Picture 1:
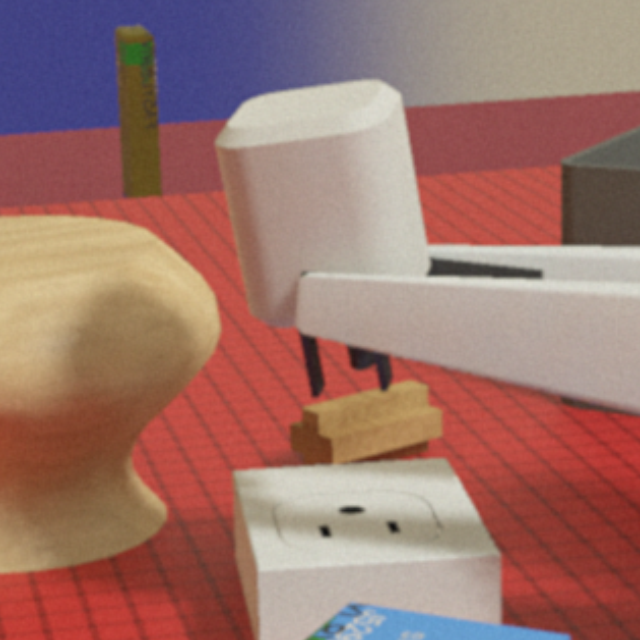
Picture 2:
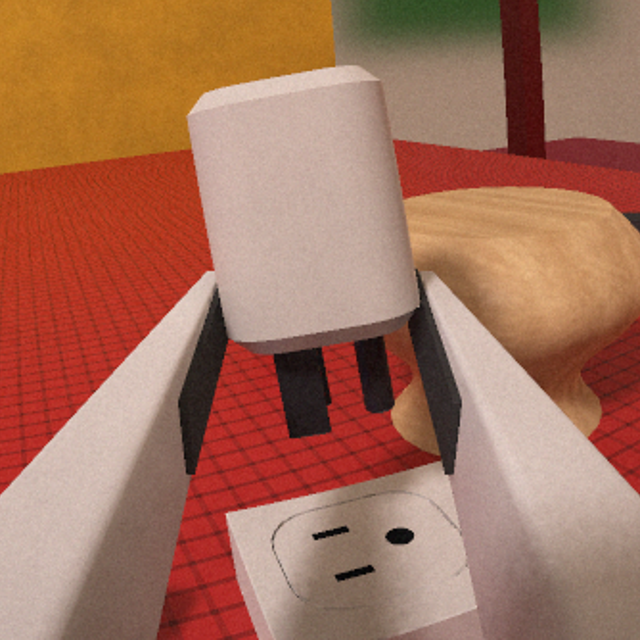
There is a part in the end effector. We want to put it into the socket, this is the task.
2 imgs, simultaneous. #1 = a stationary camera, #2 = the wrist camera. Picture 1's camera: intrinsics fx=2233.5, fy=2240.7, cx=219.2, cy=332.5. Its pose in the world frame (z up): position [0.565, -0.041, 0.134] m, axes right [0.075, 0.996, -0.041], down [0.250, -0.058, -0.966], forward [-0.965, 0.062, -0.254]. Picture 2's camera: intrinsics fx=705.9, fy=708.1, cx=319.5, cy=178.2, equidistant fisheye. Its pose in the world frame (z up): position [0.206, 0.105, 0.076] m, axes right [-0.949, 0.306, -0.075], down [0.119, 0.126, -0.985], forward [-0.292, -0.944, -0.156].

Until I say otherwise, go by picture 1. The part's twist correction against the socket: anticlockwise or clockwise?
The twist correction is anticlockwise.
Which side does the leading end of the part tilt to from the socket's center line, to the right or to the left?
right
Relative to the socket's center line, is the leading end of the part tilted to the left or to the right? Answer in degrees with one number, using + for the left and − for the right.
-9
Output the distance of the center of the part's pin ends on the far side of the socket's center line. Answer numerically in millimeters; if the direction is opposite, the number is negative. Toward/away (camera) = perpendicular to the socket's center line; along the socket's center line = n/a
-3.1
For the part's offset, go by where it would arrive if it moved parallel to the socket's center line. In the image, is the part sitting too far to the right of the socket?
Yes
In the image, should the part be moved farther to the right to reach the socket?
No
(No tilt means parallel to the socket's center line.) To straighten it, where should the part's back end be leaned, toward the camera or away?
It should be leaned away from the camera.
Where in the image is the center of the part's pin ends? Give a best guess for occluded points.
(357, 378)
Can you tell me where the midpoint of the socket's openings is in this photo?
(355, 520)
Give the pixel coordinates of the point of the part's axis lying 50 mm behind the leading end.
(307, 115)
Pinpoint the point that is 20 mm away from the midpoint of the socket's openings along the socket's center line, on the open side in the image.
(352, 417)
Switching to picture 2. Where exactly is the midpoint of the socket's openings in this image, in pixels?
(369, 545)
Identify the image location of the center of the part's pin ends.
(344, 415)
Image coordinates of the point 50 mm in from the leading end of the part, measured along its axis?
(287, 100)
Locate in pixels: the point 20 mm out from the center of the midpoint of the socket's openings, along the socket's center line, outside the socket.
(364, 452)
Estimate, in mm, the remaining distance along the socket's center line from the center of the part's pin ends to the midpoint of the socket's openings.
28.3 mm
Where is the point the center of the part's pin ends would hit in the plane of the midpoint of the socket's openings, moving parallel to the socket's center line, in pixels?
(353, 551)
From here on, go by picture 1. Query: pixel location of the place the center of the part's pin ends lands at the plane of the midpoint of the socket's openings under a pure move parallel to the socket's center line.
(361, 525)
